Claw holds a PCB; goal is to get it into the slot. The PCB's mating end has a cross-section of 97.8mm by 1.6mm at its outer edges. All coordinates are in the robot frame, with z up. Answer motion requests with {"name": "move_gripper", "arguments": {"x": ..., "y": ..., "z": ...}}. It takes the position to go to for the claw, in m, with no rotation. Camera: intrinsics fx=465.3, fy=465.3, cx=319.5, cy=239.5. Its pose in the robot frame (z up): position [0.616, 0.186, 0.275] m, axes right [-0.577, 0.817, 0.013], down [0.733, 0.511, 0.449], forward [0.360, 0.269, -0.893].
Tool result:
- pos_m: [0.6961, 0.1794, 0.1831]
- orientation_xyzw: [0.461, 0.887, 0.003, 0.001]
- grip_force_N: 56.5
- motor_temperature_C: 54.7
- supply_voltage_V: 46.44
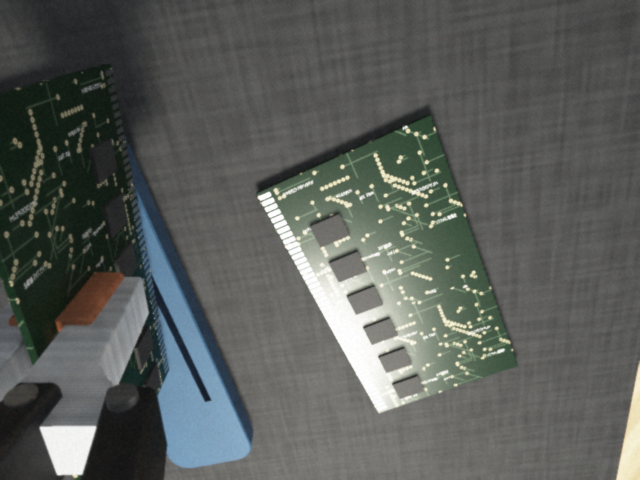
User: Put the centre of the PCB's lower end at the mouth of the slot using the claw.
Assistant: {"name": "move_gripper", "arguments": {"x": 0.7091, "y": 0.1891, "z": 0.1825}}
